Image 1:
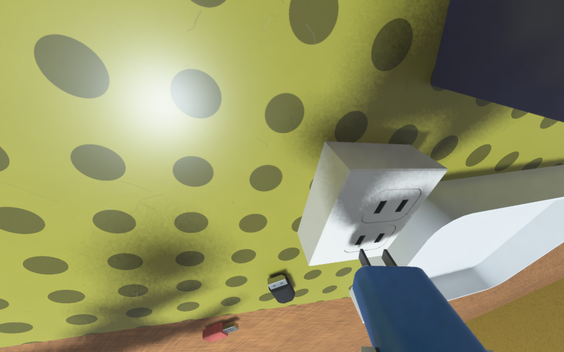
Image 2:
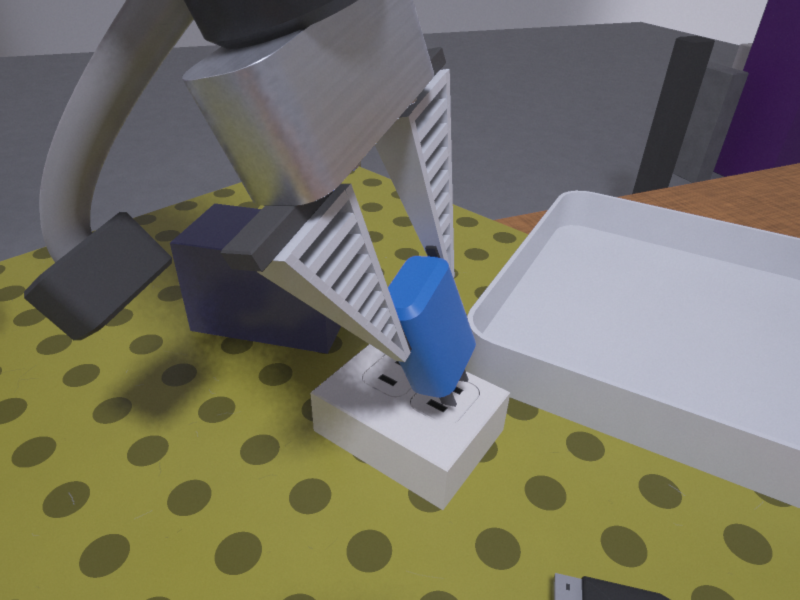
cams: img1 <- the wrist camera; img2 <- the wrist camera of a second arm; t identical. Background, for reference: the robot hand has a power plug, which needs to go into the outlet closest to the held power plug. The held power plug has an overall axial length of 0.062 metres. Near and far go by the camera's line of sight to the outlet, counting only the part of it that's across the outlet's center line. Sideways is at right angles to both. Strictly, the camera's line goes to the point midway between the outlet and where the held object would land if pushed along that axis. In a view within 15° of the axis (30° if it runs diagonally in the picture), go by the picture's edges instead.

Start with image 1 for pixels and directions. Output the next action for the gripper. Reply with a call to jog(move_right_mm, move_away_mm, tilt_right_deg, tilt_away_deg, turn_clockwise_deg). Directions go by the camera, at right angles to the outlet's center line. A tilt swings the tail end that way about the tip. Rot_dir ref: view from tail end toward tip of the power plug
jog(3.2, -3.3, 3, 21, 7)
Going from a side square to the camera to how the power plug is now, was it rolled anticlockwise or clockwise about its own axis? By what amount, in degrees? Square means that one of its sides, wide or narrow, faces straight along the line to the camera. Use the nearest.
31.2 degrees clockwise
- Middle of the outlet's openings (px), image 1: (369, 239)
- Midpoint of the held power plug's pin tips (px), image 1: (371, 252)
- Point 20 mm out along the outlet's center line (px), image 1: (393, 274)
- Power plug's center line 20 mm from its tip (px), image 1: (389, 285)
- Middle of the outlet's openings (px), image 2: (445, 396)
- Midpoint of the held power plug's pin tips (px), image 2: (455, 392)
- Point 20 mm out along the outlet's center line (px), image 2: (448, 360)
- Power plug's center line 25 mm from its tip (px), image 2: (438, 351)
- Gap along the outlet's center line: 5.5 mm
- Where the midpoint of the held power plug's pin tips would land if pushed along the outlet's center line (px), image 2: (454, 401)
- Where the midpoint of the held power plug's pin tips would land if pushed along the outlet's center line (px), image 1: (366, 244)
